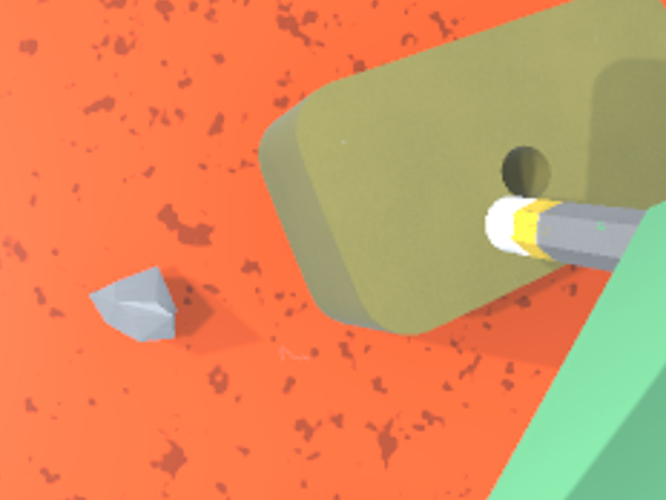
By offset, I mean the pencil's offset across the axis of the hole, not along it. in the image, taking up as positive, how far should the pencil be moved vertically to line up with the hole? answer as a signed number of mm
+9.5 mm

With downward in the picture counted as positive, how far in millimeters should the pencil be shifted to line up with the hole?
-9.5 mm

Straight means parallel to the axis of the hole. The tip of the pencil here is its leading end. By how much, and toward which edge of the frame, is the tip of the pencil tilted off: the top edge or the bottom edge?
8° toward the top edge

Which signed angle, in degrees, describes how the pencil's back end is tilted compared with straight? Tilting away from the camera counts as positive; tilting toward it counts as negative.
+4°

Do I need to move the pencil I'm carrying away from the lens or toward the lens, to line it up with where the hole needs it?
I need to move it away from the lens.

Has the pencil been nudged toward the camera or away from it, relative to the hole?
Toward it

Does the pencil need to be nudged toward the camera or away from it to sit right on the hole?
Away from it
